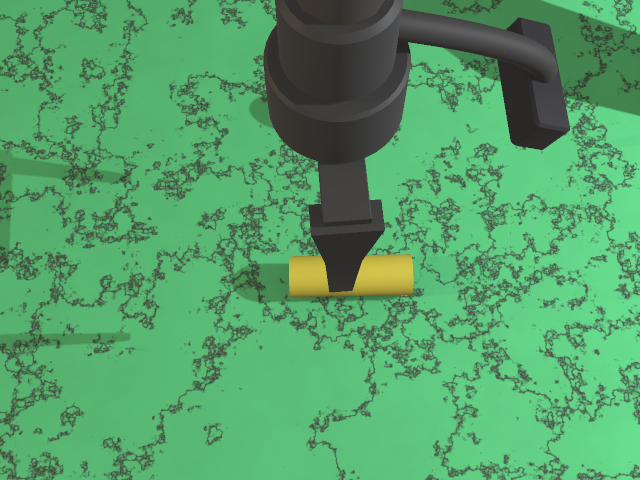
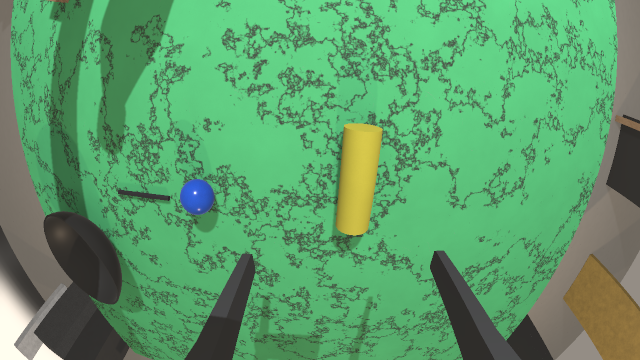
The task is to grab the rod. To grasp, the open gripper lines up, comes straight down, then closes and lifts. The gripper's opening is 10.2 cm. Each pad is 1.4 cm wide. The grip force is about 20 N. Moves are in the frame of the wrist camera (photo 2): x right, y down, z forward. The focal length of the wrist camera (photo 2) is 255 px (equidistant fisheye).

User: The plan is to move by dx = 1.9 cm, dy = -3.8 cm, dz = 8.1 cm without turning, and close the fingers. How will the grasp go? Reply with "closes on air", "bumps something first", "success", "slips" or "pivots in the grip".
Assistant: success
